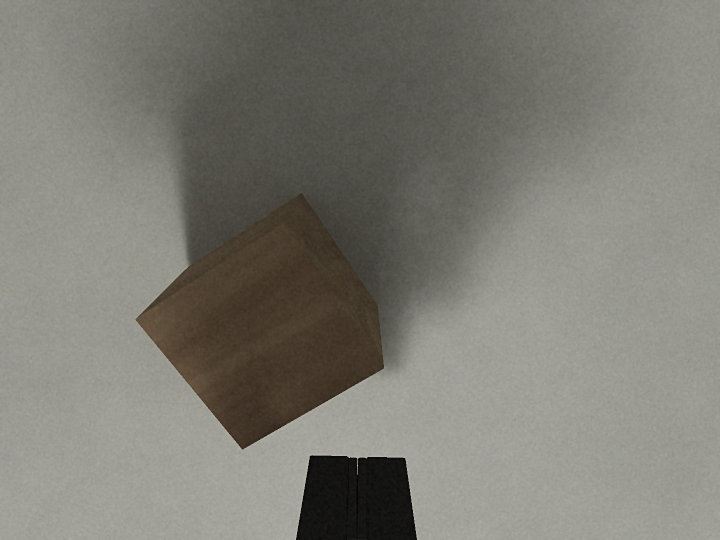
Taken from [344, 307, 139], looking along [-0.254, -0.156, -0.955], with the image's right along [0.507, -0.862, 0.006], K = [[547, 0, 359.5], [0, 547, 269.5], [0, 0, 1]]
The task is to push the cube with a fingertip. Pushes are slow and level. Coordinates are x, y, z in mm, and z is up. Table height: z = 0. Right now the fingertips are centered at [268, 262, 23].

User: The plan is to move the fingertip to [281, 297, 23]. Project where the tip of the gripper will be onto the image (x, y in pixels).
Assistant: [258, 367]

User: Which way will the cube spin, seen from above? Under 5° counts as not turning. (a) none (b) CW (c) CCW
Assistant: b
